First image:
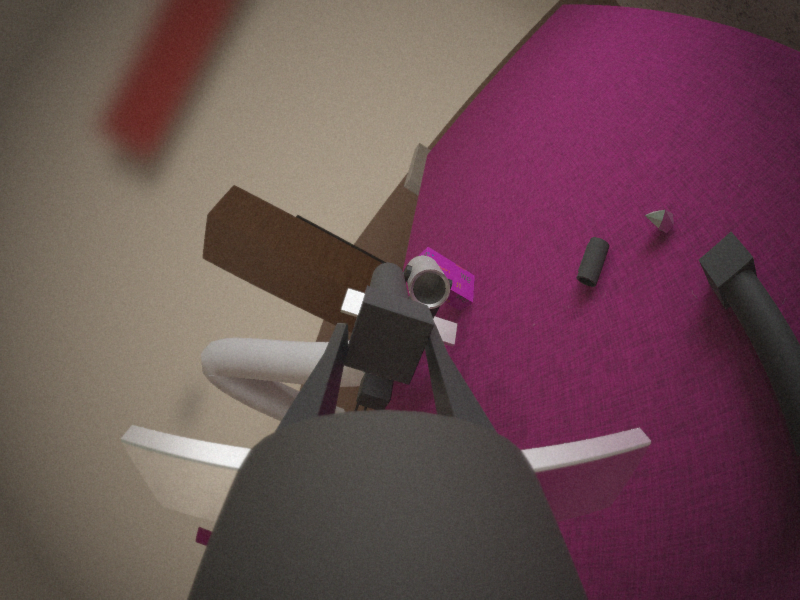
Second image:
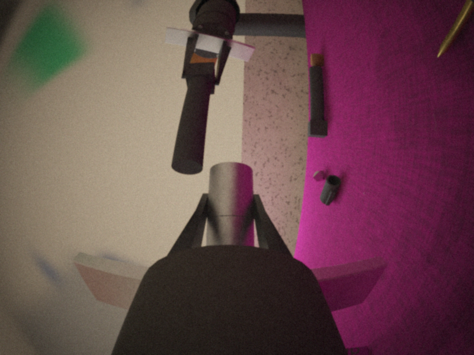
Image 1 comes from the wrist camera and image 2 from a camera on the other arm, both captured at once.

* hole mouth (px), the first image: [429, 289]
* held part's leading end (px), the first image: [388, 278]
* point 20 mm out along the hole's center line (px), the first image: [433, 298]
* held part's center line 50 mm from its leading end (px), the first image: [387, 297]
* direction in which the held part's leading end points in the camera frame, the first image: [-0.03, -0.28, 0.96]
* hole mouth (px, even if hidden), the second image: [231, 171]
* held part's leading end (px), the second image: [186, 167]
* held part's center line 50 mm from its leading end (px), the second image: [194, 114]
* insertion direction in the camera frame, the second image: [0.00, 0.92, -0.39]
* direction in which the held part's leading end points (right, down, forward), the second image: [0.01, 0.91, -0.42]
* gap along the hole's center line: 0.002 m
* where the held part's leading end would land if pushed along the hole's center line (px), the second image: [186, 170]
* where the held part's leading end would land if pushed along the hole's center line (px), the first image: [388, 277]
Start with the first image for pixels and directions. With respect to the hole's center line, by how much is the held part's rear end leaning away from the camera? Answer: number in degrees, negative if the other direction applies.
-2
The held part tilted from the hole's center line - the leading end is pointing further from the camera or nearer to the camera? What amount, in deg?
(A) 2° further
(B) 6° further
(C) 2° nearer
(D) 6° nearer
A
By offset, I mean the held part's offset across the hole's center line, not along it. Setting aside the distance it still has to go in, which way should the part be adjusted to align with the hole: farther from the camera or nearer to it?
Farther
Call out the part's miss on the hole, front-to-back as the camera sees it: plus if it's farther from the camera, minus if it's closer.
-15 mm
